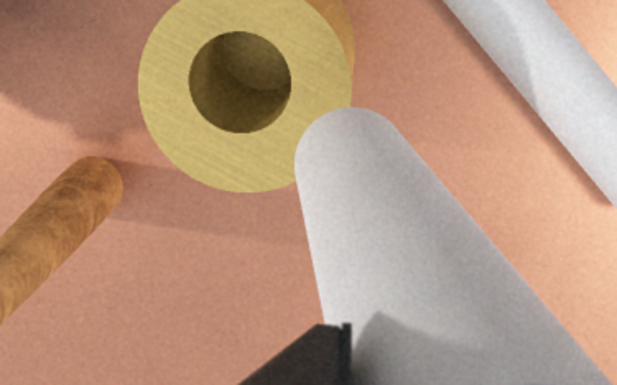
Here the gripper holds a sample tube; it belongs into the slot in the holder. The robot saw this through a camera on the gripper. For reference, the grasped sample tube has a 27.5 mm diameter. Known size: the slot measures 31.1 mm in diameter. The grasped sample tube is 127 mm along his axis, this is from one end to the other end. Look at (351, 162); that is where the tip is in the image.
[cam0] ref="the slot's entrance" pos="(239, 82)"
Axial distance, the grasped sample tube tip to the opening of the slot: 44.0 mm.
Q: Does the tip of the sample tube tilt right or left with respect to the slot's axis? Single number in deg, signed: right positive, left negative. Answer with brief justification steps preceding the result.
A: Tip at (351, 162)
50 mm back along its center line: (385, 233)
If it were straight, that would be at (345, 251)
The difference has a component of 39.4 px right
At about 5.6 px/mm, that's 39.4 / 5.6 = 7.0 mm
Its tail end leans asin(7.0 / 50) = 8° that way, so its tip points left
So: -8
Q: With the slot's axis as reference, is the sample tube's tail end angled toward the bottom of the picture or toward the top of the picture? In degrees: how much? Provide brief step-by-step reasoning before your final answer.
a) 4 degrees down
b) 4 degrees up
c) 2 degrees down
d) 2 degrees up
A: Tip at (351, 162)
50 mm back along its center line: (385, 233)
If it were straight, that would be at (345, 251)
The difference has a component of 18.2 px toward the top of the picture
At about 5.34 px/mm, that's 18.2 / 5.34 = 3.4 mm
Its tail end leans asin(3.4 / 50) = 4° that way, so its tip points toward the bottom of the picture
So: b
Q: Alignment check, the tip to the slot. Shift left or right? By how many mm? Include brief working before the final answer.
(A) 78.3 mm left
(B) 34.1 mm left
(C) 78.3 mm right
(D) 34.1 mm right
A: Tip at (351, 162), slot at (239, 82)
Gap along the axis ≈ 44.0 mm
Pushed straight in, it lands at (354, 115)
Its miss has a component of 114.5 px right
Scale that way ≈ 3.36 px/mm
Offset = 114.5 / 3.36 = 34.1 mm
So: B
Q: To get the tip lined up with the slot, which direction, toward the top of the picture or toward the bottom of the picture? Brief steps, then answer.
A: Tip at (351, 162), slot at (239, 82)
Gap along the axis ≈ 44.0 mm
Pushed straight in, it lands at (354, 115)
Its miss has a component of 29.7 px toward the bottom of the picture
Scale that way ≈ 3.3 px/mm
Offset = 29.7 / 3.3 = 9.0 mm
So: up
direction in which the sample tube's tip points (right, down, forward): [-0.03, -0.04, 1.00]
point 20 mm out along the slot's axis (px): (228, 98)
